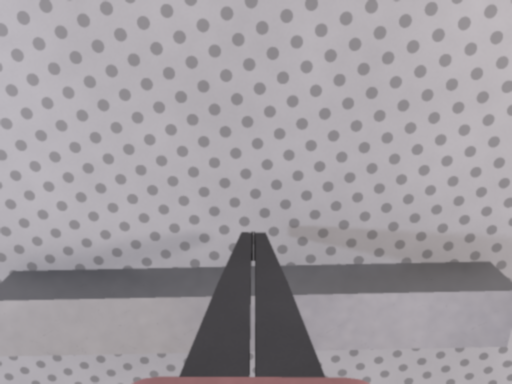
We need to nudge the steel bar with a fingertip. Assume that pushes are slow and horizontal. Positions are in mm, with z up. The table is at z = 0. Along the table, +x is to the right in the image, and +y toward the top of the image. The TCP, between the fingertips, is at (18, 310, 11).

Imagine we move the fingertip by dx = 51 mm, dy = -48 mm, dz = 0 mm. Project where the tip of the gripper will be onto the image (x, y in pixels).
(366, 330)

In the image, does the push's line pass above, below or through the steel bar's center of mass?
Above it

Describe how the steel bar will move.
It slides, and turns clockwise by about 15° (seen from above).

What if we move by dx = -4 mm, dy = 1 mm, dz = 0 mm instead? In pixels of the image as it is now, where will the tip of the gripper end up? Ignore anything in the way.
(243, 234)
